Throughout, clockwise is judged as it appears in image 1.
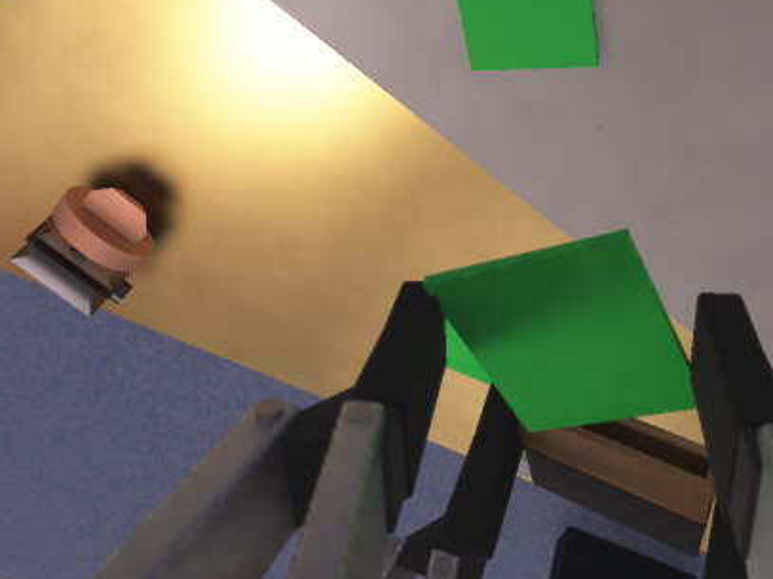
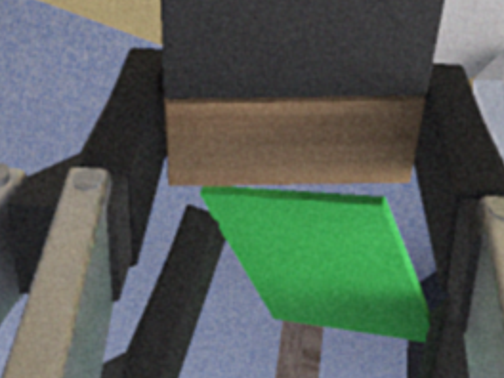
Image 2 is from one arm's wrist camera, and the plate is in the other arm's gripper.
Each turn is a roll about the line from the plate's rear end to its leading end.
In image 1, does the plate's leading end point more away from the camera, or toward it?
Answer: Away
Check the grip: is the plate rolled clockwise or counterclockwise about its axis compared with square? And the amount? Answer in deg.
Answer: Clockwise, 2°
